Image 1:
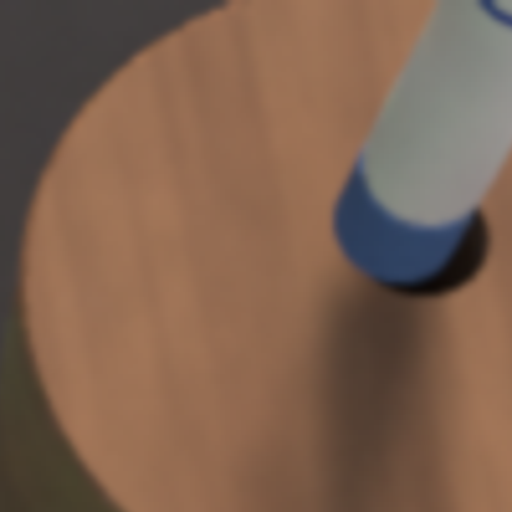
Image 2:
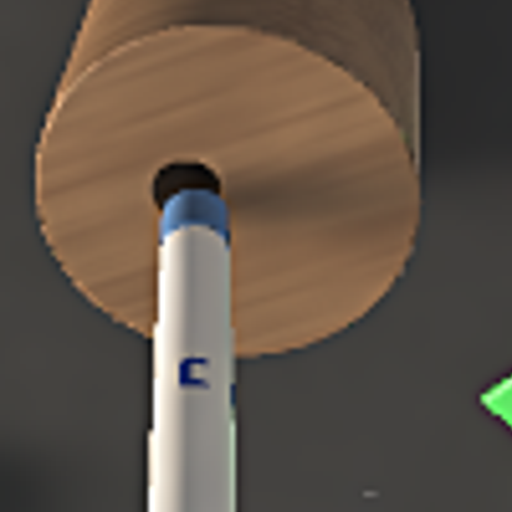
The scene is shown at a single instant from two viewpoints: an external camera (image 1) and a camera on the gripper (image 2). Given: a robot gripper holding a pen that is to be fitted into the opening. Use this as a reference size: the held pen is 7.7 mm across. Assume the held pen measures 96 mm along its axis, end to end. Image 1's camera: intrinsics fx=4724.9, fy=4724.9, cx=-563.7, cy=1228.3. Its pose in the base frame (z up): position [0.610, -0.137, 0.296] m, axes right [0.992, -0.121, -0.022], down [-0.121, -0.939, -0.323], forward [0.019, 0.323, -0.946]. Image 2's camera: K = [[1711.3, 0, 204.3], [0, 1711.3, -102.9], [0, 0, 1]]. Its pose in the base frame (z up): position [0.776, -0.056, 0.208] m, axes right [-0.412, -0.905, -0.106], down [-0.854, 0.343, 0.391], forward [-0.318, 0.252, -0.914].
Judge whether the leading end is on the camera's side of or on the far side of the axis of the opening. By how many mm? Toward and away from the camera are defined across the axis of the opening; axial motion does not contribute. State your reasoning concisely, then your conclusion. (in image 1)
Image 1: leading end at (391, 229), opening at (420, 237)
Image 2: leading end at (195, 214), opening at (187, 191)
Let g be the gap along the axis, d the offset away from image 1's camera, and s the offset to the right in image 1
s ≈ -1.8 mm
In image 1 it looks -0.1 mm out along the axis: 0.53 g + 0.85 d = -0.1
In image 2 it looks 1.5 mm across the axis (right is positive): -0.99 d - 0.14 s = 1.5
Solving: g = 1.8 mm, d = -1.3 mm
So: camera's side, 1.3 mm

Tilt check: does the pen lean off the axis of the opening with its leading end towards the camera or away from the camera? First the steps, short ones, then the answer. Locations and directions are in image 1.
Leading end at (391, 229)
20 mm back along its center line: (468, 87)
If it were straight, that would be at (450, 48)
The difference has a component of 31.0 px towards the camera
At about 15.03 px/mm, that's 31.0 / 15.03 = 2.1 mm
Its tail end leans asin(2.1 / 20) = 6° that way, so its leading end points away from the camera
So: away
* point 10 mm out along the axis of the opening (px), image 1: (450, 150)
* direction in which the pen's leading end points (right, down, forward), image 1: [-0.02, 0.20, 0.98]
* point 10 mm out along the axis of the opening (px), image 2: (176, 240)
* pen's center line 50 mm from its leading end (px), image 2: (192, 490)
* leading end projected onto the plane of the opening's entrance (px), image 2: (197, 205)
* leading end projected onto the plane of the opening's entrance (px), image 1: (386, 245)

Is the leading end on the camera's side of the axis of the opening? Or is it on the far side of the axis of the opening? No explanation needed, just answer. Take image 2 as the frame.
far side

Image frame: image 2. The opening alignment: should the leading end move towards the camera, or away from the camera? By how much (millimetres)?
towards, 1.6 mm
